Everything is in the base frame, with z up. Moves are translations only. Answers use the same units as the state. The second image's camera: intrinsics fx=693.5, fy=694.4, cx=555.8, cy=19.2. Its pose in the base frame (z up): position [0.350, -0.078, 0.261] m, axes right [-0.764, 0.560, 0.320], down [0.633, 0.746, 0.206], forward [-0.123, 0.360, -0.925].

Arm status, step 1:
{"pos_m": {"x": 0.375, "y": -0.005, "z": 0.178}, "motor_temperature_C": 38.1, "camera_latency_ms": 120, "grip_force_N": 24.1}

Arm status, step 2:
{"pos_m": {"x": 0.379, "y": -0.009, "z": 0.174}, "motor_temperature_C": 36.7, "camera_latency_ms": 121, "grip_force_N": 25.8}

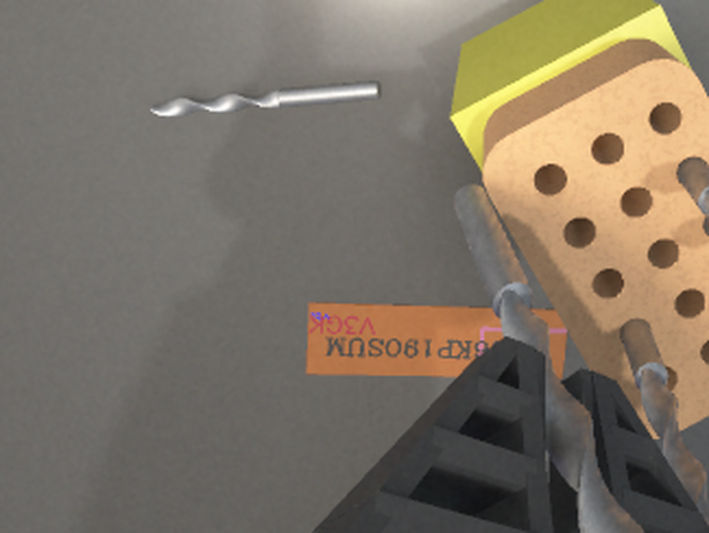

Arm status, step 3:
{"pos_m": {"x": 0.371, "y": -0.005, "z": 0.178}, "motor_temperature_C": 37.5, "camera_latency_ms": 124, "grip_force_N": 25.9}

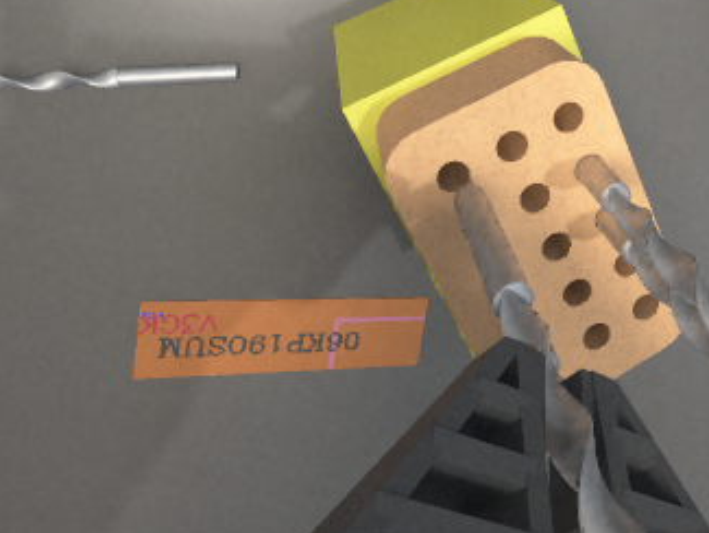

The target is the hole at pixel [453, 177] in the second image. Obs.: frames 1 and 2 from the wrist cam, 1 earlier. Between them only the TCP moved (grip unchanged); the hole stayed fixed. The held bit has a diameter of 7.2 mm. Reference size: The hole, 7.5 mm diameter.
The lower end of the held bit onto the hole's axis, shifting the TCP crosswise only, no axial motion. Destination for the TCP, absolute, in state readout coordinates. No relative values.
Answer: {"x": 0.371, "y": -0.008, "z": 0.178}

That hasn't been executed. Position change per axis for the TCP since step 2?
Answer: {"x": -0.008, "y": 0.004, "z": 0.004}
